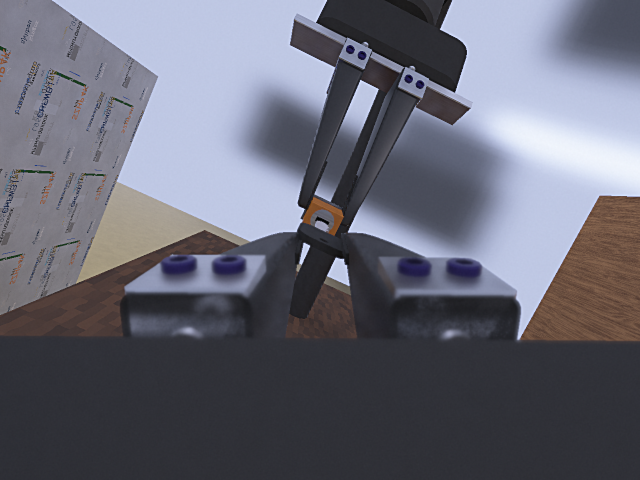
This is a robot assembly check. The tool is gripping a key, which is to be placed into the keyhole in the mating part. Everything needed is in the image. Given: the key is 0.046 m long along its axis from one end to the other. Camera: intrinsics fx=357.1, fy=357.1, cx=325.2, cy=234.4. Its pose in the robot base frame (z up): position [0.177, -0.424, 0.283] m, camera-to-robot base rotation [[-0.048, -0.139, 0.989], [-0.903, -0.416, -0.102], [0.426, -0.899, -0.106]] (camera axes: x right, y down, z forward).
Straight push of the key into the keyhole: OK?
Yes. It's lined up and straight, so push it straight in.
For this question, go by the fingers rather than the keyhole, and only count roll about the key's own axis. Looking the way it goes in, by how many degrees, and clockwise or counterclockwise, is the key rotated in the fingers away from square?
It's rotated 25° clockwise away from square.
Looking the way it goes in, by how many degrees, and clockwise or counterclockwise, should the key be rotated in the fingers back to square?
It should be rotated 25° counterclockwise back to square.
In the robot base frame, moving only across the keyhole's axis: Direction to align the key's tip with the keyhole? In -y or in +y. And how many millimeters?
0.0 mm
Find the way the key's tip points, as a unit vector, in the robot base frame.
[1.00, 0.00, 0.10]
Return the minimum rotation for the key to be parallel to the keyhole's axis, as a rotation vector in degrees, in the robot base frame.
[0, 0, 0]
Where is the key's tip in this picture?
(322, 224)
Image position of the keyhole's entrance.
(322, 221)
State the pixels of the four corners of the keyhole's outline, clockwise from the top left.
(317, 216), (329, 222), (327, 226), (314, 220)
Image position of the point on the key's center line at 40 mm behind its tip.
(322, 243)
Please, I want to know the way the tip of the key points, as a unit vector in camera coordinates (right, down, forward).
[-0.01, -0.23, 0.97]
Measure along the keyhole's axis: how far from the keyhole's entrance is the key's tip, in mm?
Hard to tell when looking along the axis: probably 4 to 25 mm. A look from the side would settle it.
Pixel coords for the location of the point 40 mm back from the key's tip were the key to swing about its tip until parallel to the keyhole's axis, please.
(321, 243)
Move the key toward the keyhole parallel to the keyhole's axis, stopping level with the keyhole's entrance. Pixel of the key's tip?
(322, 221)
